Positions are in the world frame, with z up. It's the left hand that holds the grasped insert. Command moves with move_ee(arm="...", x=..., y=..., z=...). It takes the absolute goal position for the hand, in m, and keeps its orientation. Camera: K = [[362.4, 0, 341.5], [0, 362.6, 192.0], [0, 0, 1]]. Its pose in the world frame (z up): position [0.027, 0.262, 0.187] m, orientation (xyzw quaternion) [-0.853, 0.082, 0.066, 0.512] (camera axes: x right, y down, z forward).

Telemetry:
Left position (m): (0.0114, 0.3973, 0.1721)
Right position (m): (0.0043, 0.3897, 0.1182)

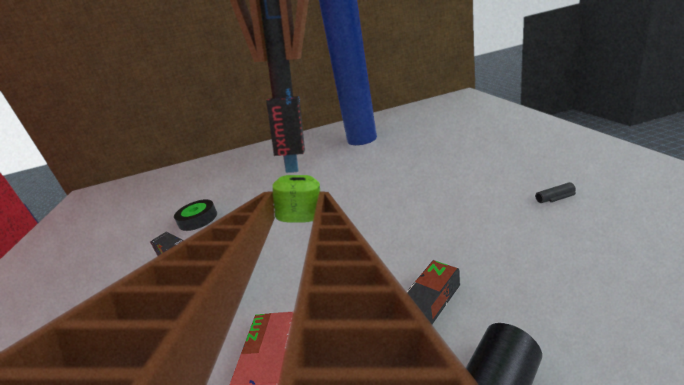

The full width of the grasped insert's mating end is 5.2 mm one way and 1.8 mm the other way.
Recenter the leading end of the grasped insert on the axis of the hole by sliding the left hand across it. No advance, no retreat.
move_ee(arm="left", x=0.0133, y=0.3973, z=0.1717)
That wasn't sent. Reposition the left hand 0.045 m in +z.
move_ee(arm="left", x=0.0114, y=0.3973, z=0.2171)
